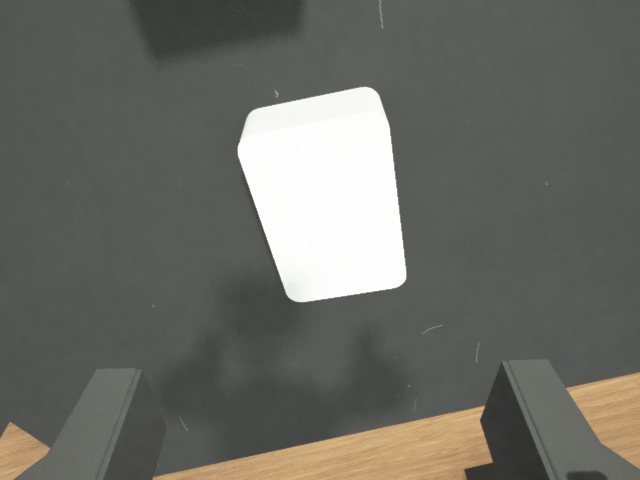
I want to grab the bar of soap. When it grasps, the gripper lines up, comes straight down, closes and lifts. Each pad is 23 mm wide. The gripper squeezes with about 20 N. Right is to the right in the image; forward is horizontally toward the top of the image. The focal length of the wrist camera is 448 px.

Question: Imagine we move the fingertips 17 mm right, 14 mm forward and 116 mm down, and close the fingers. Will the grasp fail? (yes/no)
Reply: yes
